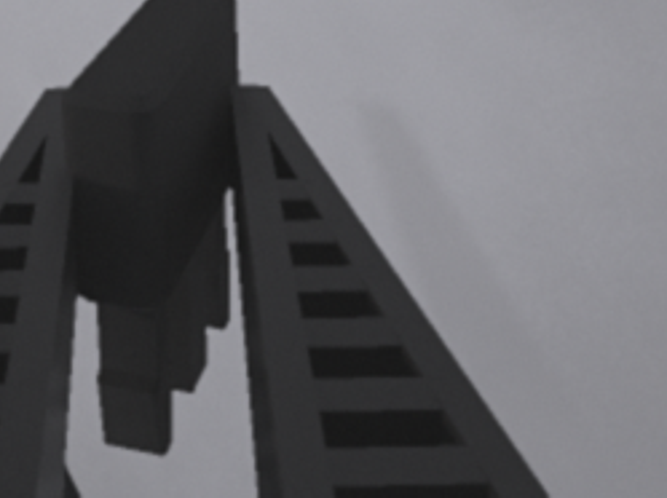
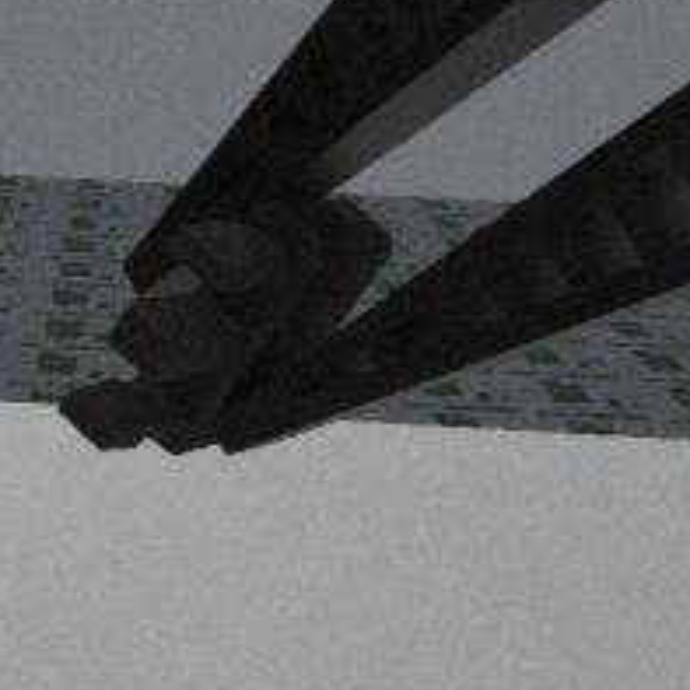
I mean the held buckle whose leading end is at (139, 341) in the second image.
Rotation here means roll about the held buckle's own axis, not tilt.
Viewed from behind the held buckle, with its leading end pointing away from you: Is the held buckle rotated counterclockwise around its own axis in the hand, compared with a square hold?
no
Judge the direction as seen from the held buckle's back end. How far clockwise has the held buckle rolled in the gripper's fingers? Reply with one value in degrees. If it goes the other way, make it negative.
20
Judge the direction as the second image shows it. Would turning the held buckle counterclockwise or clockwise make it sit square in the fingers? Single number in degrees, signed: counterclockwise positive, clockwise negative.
-20
